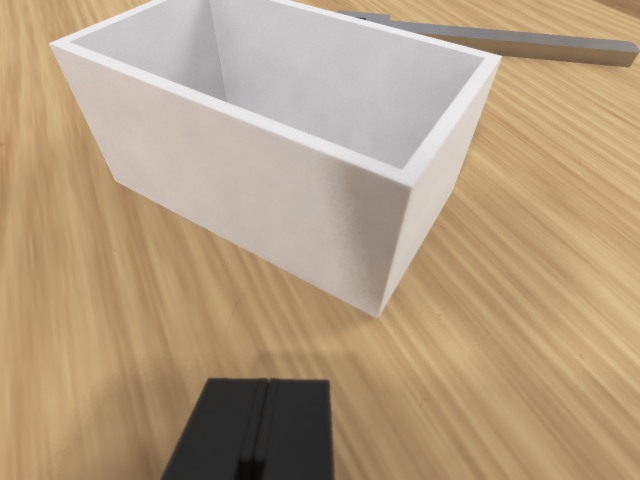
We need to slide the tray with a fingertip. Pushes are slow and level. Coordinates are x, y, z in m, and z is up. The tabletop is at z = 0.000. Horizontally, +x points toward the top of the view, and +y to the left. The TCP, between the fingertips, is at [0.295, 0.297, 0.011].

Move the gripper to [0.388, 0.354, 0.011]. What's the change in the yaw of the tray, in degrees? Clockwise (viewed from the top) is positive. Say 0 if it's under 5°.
11

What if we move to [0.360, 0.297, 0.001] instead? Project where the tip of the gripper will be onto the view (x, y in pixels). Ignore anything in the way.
[286, 236]

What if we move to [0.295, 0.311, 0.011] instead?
[210, 414]
